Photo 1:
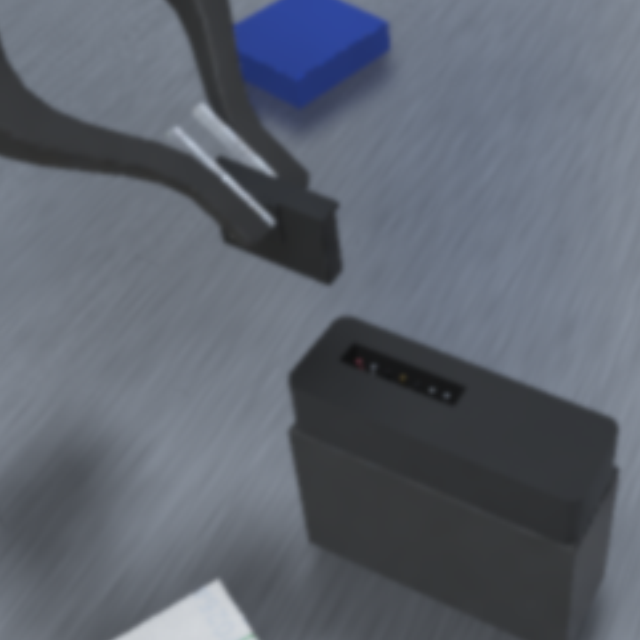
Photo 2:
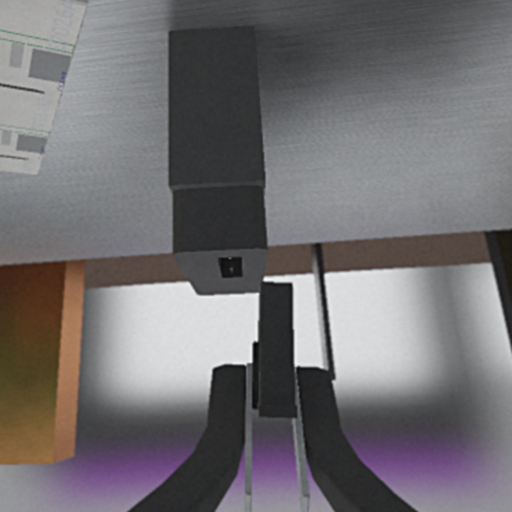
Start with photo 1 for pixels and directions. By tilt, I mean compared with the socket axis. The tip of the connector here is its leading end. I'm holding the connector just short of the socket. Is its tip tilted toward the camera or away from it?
Away from the camera.
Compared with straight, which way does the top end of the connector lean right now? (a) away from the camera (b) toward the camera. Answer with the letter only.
b
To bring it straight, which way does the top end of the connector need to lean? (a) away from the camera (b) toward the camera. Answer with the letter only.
a
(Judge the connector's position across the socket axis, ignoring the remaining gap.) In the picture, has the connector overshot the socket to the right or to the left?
It has overshot to the left.
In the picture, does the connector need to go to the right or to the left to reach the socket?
It needs to go to the right.
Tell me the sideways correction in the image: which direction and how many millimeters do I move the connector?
Right, 26 mm
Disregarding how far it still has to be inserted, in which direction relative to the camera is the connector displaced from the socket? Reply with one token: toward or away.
away
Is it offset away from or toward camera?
Away
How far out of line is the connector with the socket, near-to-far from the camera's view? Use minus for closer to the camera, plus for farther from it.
+33 mm
